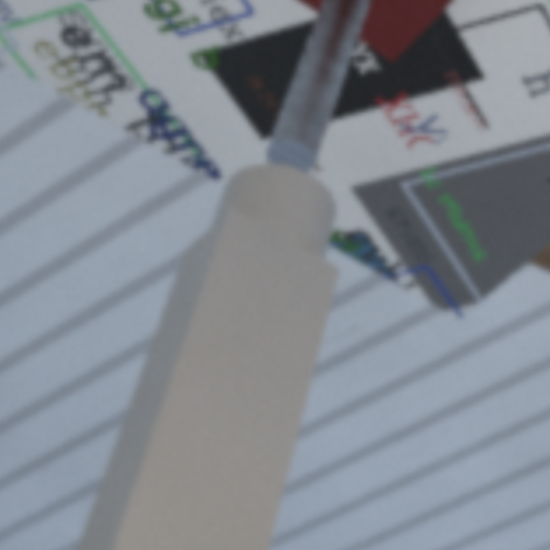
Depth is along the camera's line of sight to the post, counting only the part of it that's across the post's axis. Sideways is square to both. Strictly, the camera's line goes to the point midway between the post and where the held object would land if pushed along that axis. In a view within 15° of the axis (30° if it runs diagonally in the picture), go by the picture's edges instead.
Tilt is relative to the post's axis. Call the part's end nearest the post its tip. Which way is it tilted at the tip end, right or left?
left
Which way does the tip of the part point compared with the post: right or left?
Left
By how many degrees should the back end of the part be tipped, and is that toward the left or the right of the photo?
2°, toward the left.
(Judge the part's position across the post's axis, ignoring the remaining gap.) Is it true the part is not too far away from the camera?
Yes
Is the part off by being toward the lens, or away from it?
Toward the lens, 1.1 mm.
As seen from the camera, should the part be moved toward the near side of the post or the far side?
far
